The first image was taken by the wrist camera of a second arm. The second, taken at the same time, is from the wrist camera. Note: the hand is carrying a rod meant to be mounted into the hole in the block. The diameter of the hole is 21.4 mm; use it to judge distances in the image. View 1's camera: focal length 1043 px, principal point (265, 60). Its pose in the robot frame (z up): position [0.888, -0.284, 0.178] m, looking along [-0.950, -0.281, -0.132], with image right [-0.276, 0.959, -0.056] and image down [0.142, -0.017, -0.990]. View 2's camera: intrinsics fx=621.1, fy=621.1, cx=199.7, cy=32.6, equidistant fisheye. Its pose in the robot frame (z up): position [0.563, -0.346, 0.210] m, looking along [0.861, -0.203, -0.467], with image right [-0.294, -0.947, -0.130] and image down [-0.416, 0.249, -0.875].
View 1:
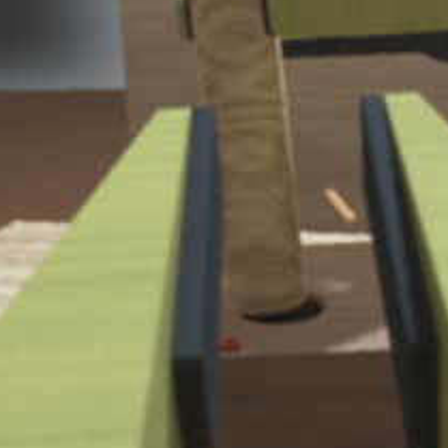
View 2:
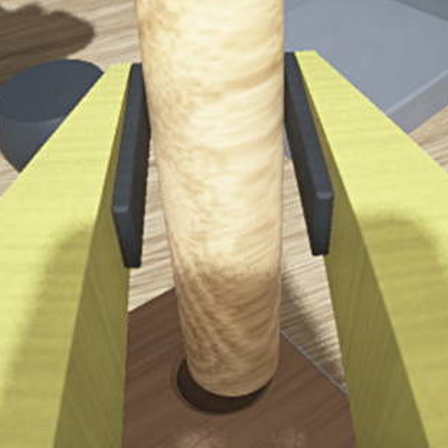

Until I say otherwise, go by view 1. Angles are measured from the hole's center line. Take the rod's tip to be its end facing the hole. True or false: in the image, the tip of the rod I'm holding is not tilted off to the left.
True

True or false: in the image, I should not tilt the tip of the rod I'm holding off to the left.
False

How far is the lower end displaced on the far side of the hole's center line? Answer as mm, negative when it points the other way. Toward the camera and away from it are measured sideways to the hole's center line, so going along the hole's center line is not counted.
-0.4

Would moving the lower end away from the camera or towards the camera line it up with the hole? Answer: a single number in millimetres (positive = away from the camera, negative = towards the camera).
0.4

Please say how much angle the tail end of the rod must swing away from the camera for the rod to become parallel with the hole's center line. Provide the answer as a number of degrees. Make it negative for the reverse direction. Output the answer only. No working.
-2
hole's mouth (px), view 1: (281, 306)
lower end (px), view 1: (266, 300)
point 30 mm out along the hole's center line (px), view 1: (274, 193)
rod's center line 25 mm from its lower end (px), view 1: (255, 205)
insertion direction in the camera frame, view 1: [0.06, 0.99, 0.13]
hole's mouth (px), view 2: (221, 371)
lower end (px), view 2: (232, 357)
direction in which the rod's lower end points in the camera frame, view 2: [0.07, 0.88, 0.47]
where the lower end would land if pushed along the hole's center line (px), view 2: (233, 362)
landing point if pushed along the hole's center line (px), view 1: (266, 308)
